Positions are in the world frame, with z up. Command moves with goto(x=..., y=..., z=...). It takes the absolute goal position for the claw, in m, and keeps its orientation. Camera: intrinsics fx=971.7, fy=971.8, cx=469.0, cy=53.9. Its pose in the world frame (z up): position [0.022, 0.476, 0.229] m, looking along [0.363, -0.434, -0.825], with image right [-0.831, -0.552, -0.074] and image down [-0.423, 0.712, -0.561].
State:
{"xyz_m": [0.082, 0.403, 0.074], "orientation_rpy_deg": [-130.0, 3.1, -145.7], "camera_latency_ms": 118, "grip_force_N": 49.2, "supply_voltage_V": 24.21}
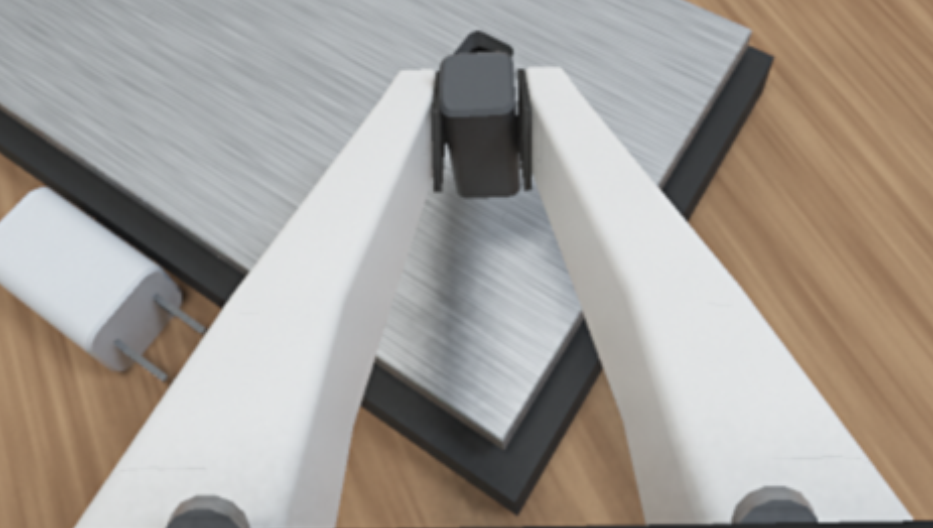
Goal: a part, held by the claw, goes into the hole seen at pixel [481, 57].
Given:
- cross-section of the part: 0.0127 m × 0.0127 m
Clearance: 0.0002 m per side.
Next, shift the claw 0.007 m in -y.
goto(x=0.082, y=0.396, z=0.074)
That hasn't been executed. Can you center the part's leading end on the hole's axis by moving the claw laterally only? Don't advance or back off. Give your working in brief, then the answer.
Now at [0.082, 0.403, 0.074]
Move by [0.028, -0.037, 0.000]
x: 0.082 + 0.028 = 0.110
y: 0.403 - 0.037 = 0.366
z: 0.074 + 0.000 = 0.074
Answer: goto(x=0.110, y=0.366, z=0.074)
